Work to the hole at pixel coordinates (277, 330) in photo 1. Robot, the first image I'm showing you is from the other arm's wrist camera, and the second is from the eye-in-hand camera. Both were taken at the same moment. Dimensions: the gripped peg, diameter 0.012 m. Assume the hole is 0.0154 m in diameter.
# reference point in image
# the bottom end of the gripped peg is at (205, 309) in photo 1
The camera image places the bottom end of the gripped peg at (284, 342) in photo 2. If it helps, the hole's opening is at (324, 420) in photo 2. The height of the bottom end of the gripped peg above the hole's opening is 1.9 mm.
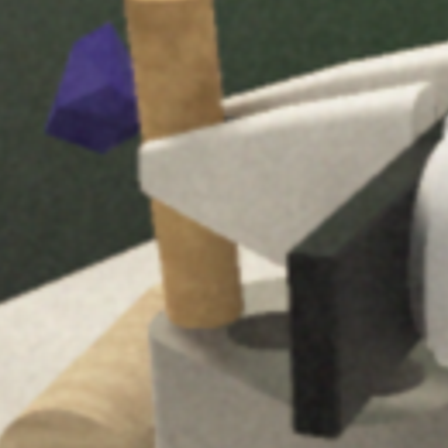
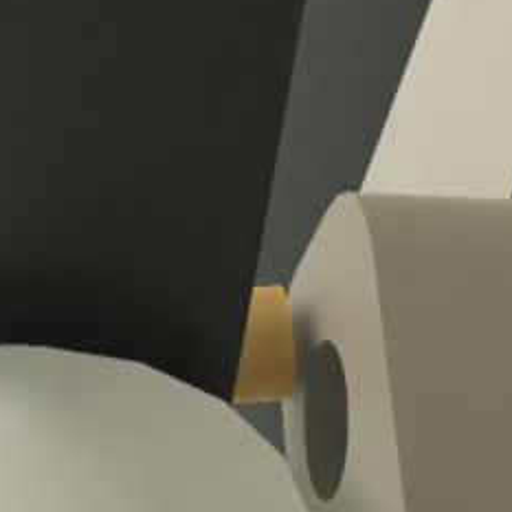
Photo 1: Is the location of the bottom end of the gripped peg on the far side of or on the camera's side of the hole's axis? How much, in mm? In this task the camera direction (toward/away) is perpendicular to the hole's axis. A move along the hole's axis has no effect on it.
5 mm to the far side
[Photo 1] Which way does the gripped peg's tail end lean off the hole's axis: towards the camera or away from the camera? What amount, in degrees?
7 degrees towards
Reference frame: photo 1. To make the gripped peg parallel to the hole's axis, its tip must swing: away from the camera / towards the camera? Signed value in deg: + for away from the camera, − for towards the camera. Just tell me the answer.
-7
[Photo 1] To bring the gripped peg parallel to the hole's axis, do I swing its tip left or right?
Left
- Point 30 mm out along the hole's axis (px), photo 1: (270, 145)
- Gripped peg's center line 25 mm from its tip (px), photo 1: (188, 164)
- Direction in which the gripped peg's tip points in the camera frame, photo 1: [0.00, 0.86, 0.51]
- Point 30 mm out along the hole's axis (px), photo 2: (14, 409)
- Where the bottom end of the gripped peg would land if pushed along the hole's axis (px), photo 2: (301, 343)
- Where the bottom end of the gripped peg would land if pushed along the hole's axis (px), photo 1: (206, 320)
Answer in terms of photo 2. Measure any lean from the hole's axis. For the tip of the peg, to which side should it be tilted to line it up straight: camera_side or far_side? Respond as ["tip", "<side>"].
["tip", "far_side"]
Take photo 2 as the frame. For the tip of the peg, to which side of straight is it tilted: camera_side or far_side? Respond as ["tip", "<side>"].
["tip", "camera_side"]
